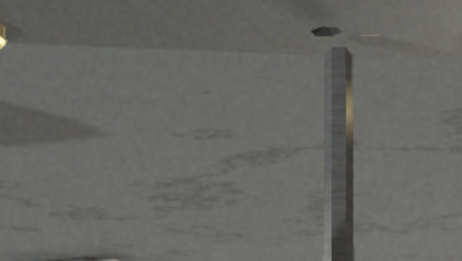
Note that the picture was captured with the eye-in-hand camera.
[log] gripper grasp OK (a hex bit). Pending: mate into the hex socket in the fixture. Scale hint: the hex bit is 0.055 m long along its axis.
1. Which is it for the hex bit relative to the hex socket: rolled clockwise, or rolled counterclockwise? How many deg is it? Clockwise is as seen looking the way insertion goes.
Can't tell exactly from this view: somewhere between 1 degree counterclockwise and 32 degrees counterclockwise. I'd look again from closer, or from another side.
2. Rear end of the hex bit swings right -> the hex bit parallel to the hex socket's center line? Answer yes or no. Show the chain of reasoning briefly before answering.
Tip at (338, 53)
20 mm back along its center line: (338, 199)
If it were straight, that would be at (344, 219)
The difference has a component of 5.3 px left
At about 8.54 px/mm, that's 5.3 / 8.54 = 0.6 mm
Its rear end leans asin(0.6 / 20) = 2° that way, so its tip points right
So: yes
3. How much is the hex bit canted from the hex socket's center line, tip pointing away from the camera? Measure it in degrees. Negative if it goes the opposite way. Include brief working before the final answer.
If it were straight, the hex bit would be seen about 73° from end-on
It's seen about 53° from end-on
Its rear end leans 73 - 53 = 20° toward the camera, so its tip points away from the camera
So: +20
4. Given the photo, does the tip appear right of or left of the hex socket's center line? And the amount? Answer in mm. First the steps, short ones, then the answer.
Tip at (338, 53), hex socket at (326, 31)
Gap along the axis ≈ 2.8 mm
Pushed straight in, it lands at (337, 30)
Its miss has a component of 11.4 px right
Scale that way ≈ 8.3 px/mm
Offset = 11.4 / 8.3 = 1.4 mm
So: right, 1.4 mm
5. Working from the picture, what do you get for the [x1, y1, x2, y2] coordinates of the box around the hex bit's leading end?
[325, 45, 351, 61]
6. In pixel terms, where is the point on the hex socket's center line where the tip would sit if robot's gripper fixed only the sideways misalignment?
(327, 54)
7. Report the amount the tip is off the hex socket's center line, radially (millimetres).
1.4 mm
